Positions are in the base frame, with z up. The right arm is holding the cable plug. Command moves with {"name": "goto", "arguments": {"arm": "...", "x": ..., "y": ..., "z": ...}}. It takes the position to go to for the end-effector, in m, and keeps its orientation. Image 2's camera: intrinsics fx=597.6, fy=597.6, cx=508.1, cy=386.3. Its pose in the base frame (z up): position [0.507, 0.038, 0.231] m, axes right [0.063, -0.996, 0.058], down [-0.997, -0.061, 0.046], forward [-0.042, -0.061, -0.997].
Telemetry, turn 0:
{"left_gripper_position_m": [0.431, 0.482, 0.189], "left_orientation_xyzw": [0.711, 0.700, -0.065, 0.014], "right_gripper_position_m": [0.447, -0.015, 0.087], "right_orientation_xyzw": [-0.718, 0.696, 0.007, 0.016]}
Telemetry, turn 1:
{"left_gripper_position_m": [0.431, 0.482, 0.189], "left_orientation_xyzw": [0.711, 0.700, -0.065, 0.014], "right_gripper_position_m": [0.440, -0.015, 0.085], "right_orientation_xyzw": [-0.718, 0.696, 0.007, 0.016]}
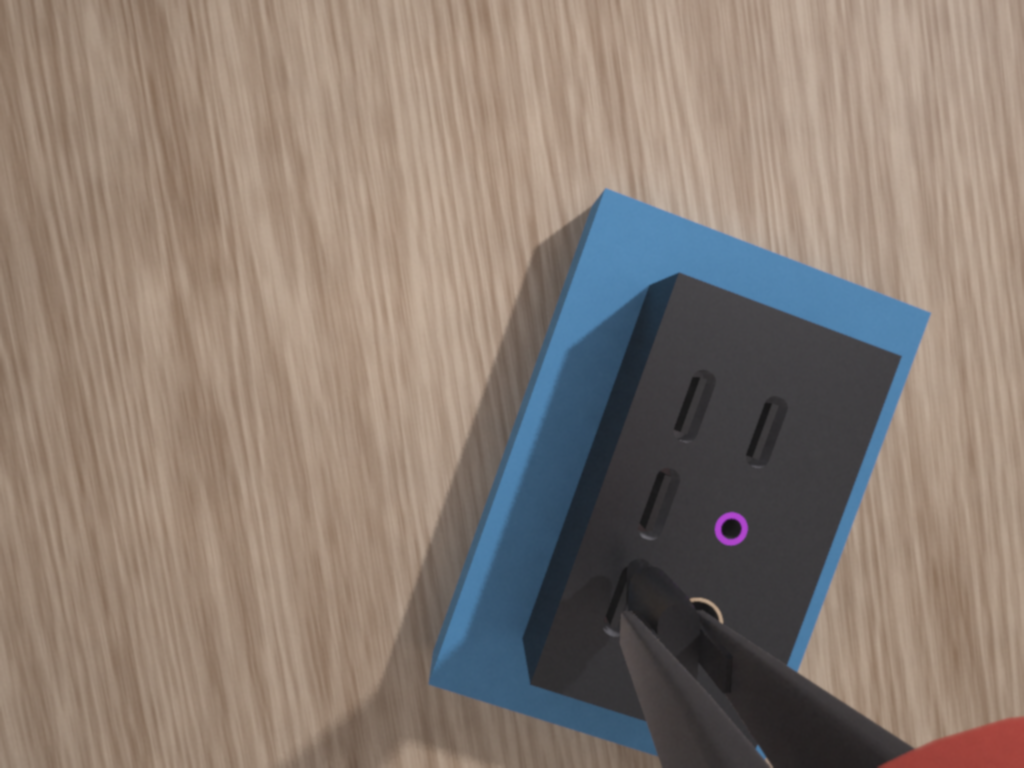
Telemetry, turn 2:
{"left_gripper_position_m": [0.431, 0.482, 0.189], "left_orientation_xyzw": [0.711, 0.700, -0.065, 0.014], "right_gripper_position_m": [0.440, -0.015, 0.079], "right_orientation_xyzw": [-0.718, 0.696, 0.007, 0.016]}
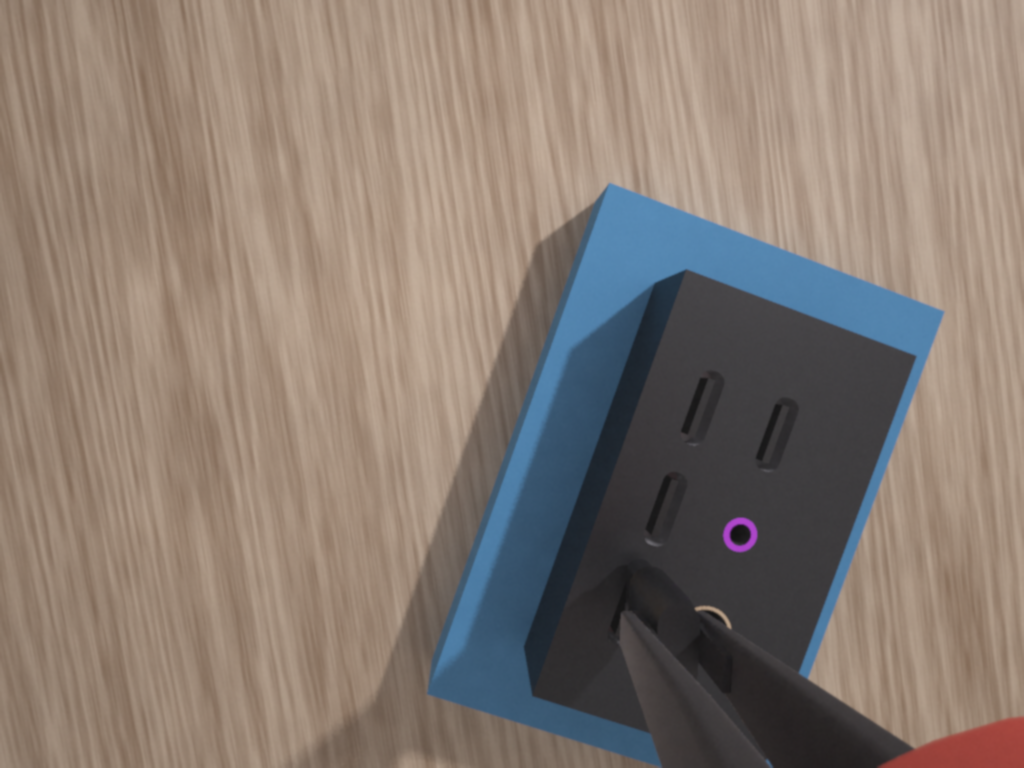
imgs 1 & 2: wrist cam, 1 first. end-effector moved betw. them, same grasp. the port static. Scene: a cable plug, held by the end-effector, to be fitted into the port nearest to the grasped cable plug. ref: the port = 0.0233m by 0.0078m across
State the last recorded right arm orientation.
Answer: [-0.718, 0.696, 0.007, 0.016]
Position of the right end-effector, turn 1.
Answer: [0.440, -0.015, 0.085]
